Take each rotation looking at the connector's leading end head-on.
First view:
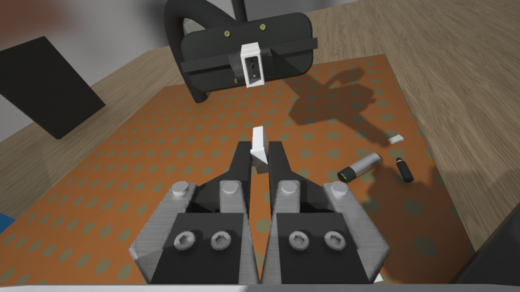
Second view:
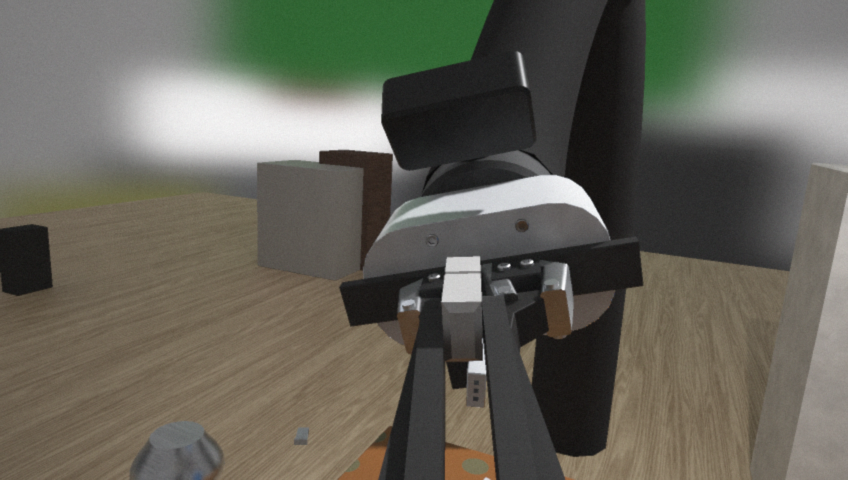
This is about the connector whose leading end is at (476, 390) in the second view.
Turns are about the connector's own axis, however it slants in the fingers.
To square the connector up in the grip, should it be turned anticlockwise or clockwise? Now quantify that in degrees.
13° anticlockwise
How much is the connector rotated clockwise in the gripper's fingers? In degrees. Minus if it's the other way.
13
